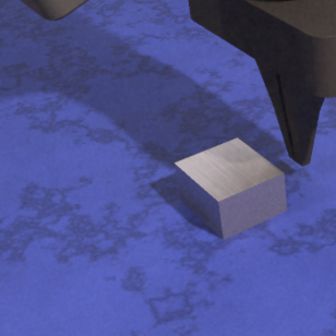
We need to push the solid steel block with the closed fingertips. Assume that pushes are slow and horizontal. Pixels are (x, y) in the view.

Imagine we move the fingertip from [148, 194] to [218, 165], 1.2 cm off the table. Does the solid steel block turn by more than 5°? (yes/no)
yes
